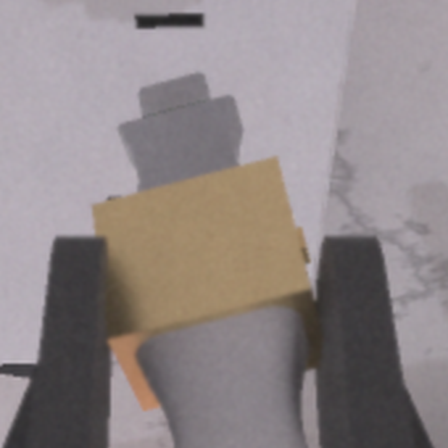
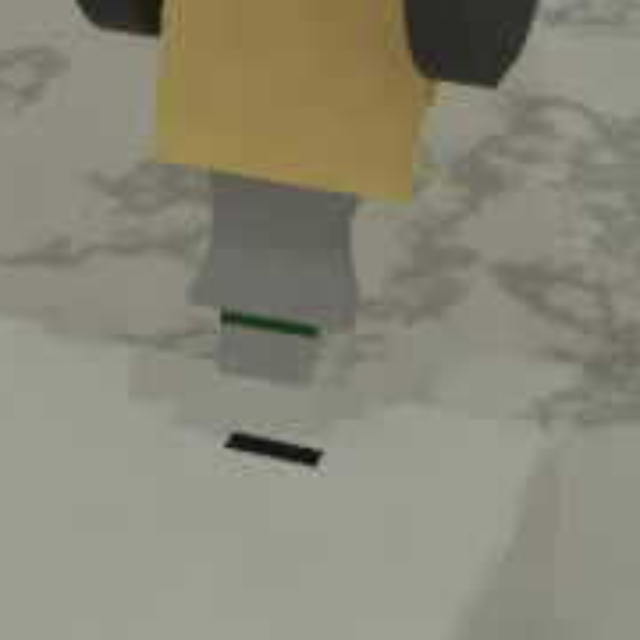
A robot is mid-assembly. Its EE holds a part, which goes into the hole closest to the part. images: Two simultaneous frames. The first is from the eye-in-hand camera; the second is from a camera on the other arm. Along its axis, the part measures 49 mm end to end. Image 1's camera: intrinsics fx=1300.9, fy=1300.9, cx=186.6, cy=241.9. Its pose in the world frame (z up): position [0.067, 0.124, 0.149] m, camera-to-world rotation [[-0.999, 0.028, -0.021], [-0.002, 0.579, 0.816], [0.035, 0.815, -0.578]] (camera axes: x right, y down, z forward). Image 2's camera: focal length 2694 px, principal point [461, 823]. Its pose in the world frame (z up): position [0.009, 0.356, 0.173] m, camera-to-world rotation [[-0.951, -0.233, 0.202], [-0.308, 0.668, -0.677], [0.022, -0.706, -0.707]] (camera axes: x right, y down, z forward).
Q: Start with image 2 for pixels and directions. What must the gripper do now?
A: Swing the part's rear end 7 deg left and 3 deg towards the camera, pivoting on its tip. Twist it 13 deg clockwise, as seen from its rear end. Shift the part 1.3 mm away from the camera. Then guide it straight in.
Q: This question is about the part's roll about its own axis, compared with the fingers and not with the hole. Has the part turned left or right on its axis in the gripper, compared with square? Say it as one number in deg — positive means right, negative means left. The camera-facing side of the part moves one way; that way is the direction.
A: 13
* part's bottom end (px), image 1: [172, 85]
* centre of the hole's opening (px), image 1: [169, 20]
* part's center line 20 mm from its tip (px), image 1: [202, 242]
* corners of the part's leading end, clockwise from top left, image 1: [141, 87], [200, 71], [203, 82], [145, 98]
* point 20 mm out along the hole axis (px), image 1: [176, 182]
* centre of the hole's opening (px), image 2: [274, 449]
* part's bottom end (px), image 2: [264, 374]
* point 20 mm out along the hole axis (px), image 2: [265, 199]
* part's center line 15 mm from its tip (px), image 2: [287, 175]
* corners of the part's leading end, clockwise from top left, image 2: [223, 361], [308, 376], [305, 387], [220, 373]
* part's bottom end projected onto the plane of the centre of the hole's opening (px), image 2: [267, 460]
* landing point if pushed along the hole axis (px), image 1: [170, 30]
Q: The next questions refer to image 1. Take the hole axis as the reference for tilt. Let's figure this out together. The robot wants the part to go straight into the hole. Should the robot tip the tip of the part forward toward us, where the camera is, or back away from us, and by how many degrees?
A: Forward toward us, 5 degrees.
